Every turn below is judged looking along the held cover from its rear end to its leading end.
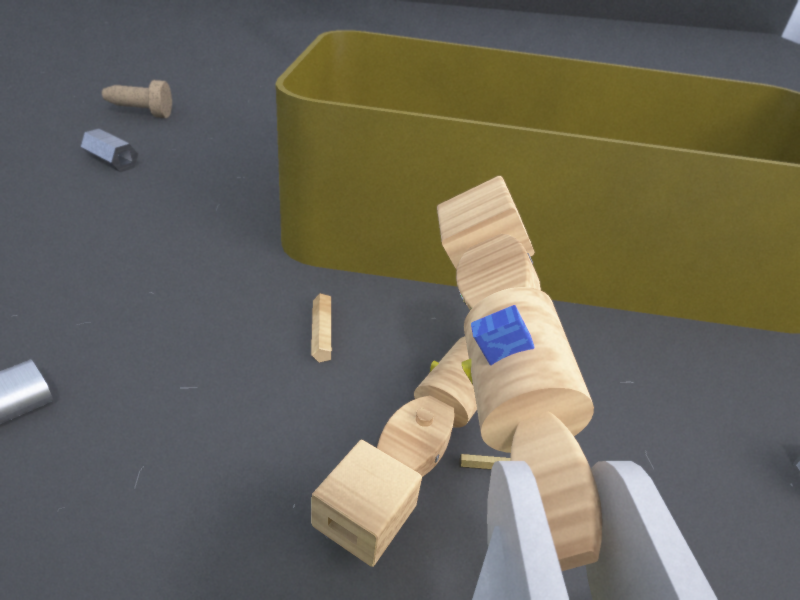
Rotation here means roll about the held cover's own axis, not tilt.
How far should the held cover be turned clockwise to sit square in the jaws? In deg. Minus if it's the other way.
28

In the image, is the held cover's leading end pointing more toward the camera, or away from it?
away
